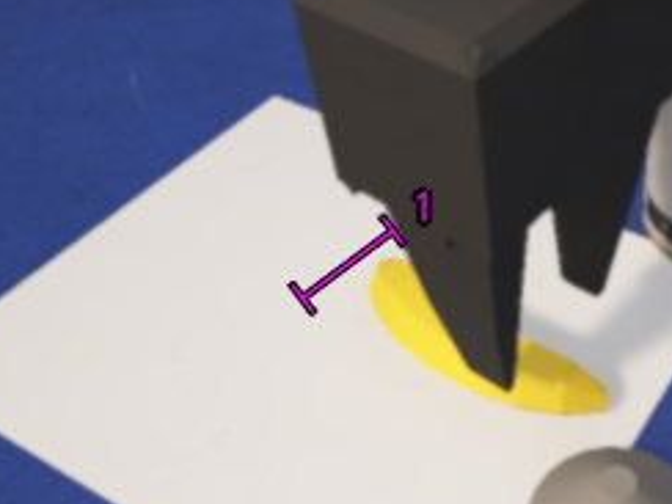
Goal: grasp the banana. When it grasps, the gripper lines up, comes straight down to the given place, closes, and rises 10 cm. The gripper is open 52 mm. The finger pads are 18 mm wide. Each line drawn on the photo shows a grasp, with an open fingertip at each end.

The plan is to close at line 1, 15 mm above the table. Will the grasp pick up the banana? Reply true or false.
false
